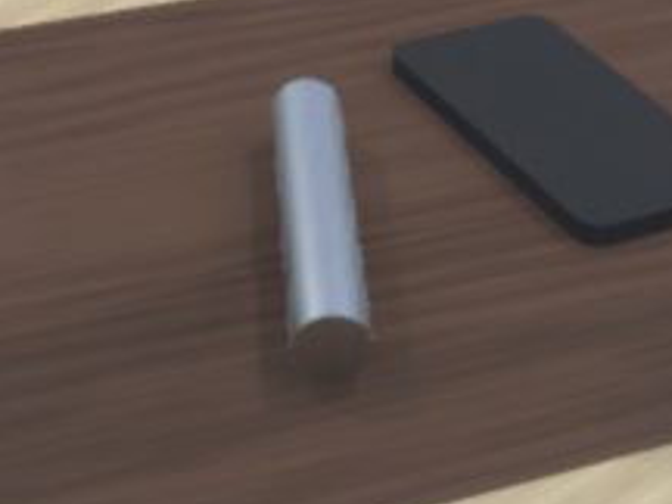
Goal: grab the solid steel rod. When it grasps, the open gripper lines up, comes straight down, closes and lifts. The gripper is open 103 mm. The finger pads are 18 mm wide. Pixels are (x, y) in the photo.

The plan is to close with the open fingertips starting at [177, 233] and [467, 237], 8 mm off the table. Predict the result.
It's held firmly, and lifts cleanly.
